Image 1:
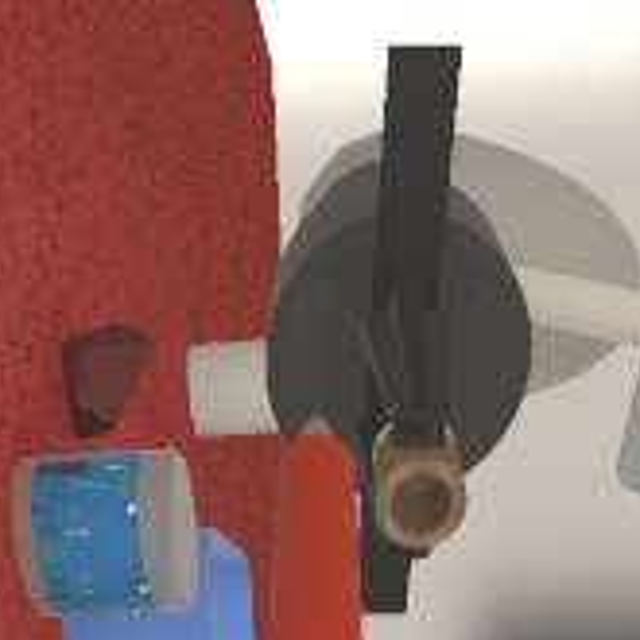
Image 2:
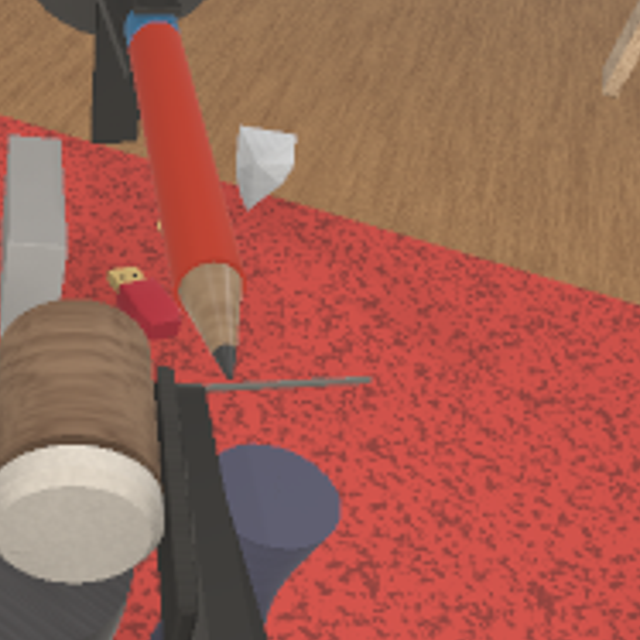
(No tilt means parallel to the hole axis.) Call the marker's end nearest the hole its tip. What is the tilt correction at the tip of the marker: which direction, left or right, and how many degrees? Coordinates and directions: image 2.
Left, 3°
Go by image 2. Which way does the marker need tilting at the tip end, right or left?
Left
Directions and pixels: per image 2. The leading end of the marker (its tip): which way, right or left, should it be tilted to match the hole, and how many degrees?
Left, 3°
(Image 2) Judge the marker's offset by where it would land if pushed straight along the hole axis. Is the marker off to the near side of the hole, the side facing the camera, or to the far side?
far
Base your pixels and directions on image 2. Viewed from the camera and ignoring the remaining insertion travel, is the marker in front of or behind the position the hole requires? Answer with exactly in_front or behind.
behind
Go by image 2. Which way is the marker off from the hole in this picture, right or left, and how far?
Right, 20.8 mm
